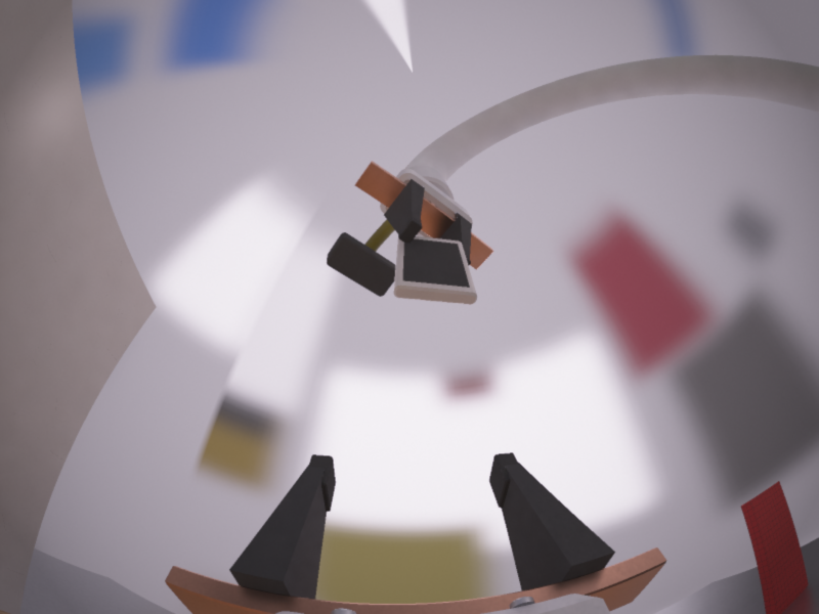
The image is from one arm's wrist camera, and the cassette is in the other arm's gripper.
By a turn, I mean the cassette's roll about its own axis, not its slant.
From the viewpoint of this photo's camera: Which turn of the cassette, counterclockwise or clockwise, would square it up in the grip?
clockwise
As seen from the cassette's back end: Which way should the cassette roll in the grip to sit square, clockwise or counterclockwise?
counterclockwise
